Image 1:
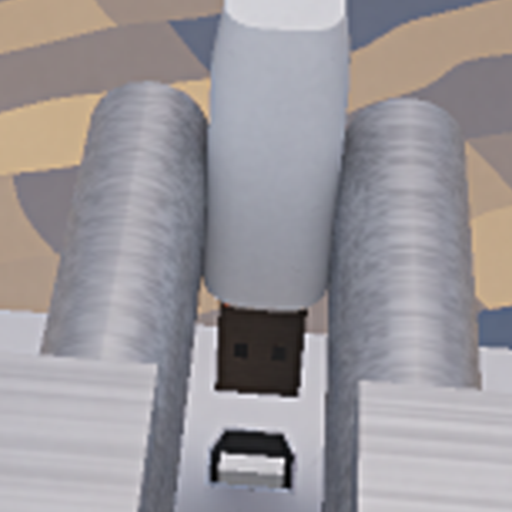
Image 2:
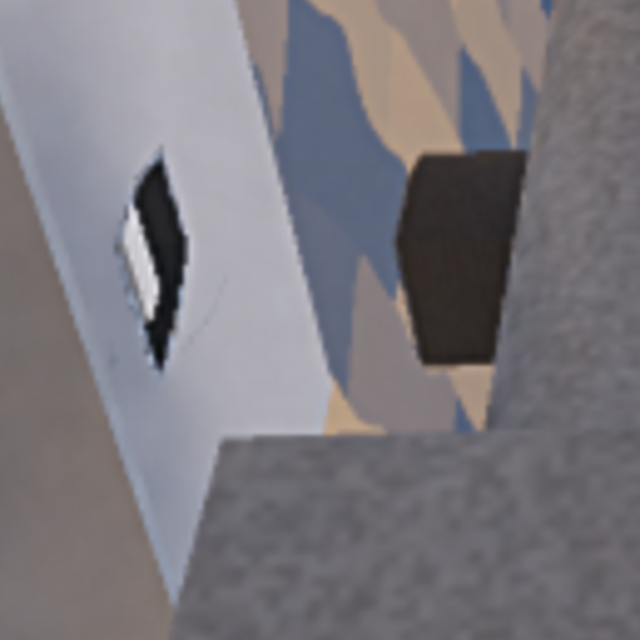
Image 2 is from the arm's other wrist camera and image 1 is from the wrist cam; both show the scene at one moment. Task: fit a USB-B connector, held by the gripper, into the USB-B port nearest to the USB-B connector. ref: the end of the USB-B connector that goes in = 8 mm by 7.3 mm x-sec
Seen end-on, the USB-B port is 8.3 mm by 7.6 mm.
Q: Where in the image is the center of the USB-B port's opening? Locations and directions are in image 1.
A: [252, 458]
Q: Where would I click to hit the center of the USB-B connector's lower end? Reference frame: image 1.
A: [258, 370]
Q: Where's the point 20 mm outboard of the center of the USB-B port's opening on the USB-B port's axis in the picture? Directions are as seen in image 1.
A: [263, 308]
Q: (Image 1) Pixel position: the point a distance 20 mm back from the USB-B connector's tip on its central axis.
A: [270, 204]
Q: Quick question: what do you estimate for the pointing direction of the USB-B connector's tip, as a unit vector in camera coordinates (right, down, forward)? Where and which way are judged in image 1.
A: [-0.01, 0.77, 0.64]
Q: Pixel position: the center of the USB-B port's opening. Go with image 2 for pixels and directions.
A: [156, 256]
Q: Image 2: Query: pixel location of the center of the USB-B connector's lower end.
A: [415, 250]
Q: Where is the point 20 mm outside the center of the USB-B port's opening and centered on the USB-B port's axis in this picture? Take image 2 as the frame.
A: [580, 243]
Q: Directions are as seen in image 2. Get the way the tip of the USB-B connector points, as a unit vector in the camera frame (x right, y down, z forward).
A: [-1.00, 0.03, 0.03]
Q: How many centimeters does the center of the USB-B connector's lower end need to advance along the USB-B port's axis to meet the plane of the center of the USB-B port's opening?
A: 1.23 cm
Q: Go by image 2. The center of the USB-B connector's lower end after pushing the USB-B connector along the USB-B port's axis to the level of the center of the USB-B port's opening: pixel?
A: [155, 258]
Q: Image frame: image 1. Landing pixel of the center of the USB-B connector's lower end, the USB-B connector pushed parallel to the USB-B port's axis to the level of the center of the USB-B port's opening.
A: [251, 459]
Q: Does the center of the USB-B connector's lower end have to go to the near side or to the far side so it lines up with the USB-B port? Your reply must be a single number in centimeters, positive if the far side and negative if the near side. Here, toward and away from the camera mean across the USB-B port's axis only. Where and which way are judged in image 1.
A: 0.02
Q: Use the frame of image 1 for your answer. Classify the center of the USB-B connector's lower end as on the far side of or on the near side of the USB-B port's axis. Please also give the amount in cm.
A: 0.02 cm to the near side
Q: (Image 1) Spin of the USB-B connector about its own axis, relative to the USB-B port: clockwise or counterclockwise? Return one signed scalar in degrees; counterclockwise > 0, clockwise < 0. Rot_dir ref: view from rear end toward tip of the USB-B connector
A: 0
